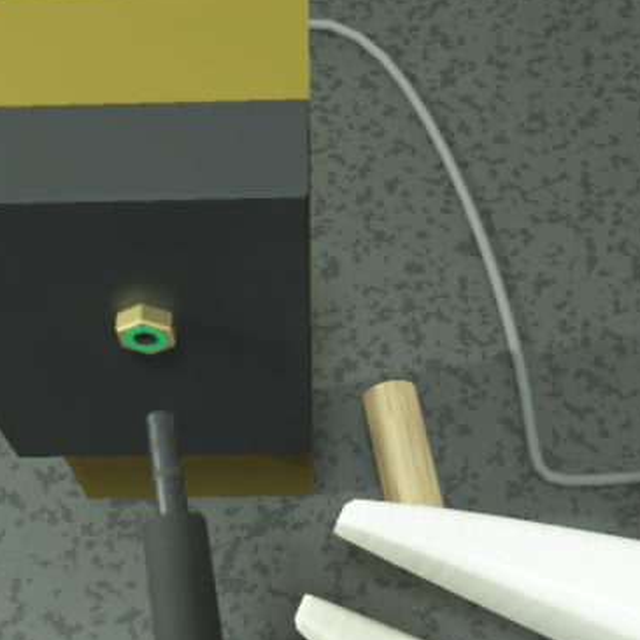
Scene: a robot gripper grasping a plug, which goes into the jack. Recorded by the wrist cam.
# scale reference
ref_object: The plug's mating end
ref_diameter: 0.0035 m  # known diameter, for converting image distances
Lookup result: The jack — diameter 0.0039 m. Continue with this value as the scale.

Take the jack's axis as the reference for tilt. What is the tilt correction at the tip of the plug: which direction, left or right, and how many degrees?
Right, 9°
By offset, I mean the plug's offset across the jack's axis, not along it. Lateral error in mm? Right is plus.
2.6 mm
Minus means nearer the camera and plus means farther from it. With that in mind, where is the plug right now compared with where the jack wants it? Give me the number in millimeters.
-28.5 mm
